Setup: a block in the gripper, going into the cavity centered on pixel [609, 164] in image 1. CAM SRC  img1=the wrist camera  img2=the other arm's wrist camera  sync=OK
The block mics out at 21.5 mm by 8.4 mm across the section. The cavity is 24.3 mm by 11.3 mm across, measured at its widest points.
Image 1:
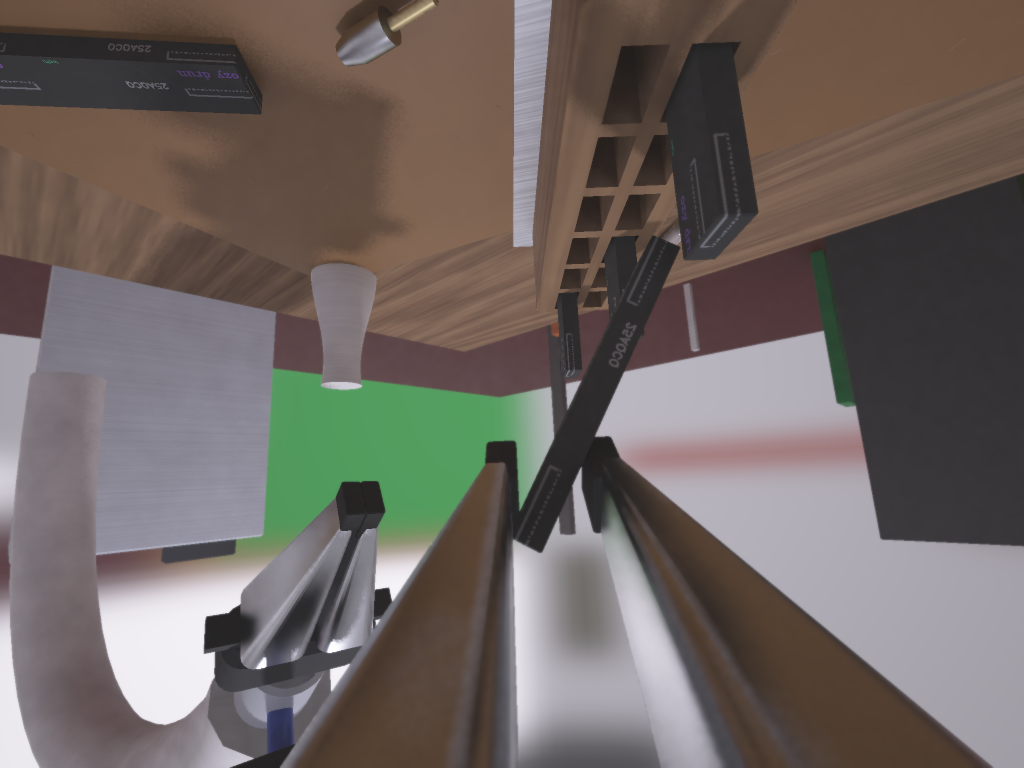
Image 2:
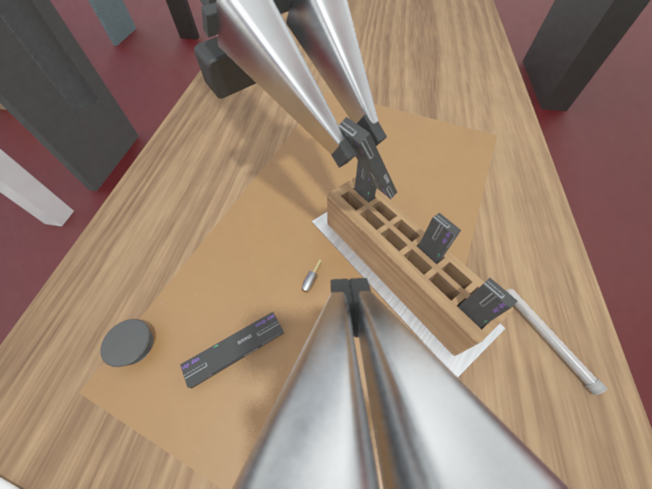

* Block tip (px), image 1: (655, 258)
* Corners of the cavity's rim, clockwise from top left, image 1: (598, 137), (637, 135), (618, 186), (585, 188)
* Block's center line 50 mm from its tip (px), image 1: (586, 406)
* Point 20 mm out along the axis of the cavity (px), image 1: (614, 222)
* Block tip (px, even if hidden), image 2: (385, 189)
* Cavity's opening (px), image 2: (372, 219)
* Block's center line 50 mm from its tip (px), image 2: (370, 161)
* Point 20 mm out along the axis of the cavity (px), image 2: (375, 205)
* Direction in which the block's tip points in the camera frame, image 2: [0.40, 0.23, 0.89]
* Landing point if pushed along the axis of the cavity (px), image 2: (379, 212)
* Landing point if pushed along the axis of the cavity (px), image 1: (644, 160)

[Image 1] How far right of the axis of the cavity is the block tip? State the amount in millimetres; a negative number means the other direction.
+10.8

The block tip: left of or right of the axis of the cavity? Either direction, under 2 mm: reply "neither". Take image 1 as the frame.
Right

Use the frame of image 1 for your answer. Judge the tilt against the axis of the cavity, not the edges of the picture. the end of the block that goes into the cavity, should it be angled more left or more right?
left

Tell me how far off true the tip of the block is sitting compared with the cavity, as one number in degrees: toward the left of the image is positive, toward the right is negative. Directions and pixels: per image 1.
-27°

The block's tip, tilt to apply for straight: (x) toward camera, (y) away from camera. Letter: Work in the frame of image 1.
x

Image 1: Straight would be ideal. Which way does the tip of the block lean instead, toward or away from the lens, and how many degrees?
Away from the lens, 10°

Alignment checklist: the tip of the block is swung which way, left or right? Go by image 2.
right

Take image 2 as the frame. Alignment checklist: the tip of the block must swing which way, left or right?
left
